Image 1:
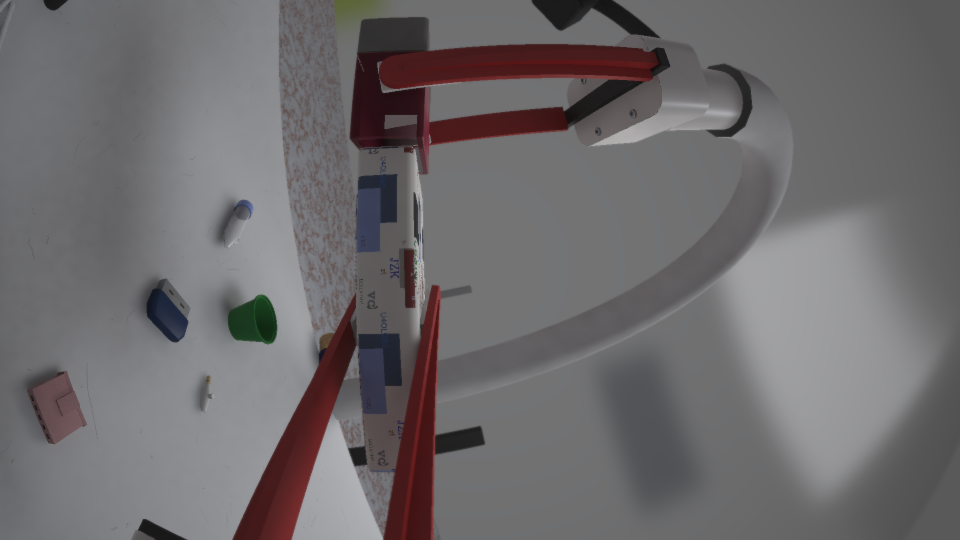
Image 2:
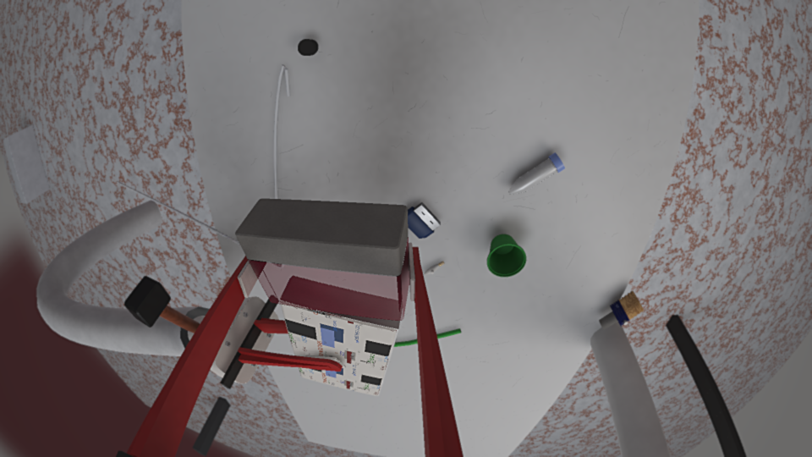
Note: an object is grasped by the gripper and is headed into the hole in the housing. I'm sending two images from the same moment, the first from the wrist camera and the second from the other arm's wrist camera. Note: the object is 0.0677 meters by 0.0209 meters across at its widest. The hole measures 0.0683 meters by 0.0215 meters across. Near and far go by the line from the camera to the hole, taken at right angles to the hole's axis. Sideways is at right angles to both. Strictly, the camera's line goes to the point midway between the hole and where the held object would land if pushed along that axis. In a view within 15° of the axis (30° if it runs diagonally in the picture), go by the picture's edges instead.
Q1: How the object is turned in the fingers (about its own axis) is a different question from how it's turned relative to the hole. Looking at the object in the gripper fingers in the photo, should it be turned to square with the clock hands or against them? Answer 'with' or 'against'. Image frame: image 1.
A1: against
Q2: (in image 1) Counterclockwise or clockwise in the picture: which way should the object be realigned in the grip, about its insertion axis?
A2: counterclockwise
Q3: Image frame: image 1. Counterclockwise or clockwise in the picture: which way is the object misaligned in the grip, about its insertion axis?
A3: clockwise
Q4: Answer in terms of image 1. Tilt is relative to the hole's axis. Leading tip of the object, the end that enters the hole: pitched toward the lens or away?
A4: Away
